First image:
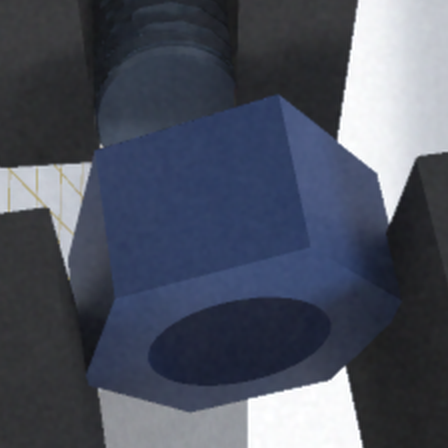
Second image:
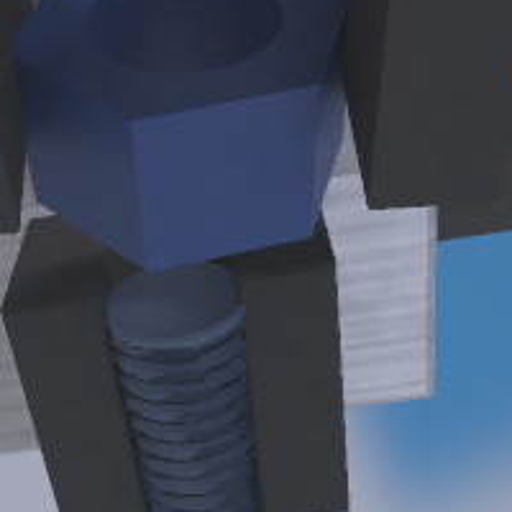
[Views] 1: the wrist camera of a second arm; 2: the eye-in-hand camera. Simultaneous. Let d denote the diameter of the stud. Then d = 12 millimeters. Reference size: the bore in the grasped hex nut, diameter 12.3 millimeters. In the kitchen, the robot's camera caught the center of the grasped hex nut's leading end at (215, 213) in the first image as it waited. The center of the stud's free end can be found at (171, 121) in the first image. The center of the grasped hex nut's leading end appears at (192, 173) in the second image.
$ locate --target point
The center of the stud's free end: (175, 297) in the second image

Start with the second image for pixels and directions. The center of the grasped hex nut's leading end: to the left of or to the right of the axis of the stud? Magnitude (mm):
right, 2.4 mm

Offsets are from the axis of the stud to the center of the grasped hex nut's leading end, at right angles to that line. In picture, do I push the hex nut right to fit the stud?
No

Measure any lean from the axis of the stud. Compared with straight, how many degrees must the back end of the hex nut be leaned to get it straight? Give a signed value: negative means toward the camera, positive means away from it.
+8.7°

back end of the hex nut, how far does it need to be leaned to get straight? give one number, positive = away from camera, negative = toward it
+8.7°

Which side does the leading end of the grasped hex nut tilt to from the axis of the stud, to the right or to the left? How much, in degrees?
left, 3.1 degrees

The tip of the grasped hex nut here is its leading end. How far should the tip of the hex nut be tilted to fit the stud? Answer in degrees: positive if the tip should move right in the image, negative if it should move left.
+3.1°
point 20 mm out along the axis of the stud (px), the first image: (193, 346)
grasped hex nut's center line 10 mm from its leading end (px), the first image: (238, 343)
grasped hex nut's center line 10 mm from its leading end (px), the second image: (183, 22)
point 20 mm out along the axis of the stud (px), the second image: (132, 3)
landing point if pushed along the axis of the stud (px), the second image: (206, 293)
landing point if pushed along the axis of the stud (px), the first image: (203, 118)

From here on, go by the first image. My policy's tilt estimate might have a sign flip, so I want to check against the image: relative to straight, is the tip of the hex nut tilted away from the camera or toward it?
The tip is tilted toward the camera.

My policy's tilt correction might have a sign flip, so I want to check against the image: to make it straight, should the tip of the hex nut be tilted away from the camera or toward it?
The tip should be tilted away from the camera.

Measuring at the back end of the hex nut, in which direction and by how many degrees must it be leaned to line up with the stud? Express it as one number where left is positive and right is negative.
+2.9°

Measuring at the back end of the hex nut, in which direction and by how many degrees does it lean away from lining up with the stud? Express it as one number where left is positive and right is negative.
-2.9°
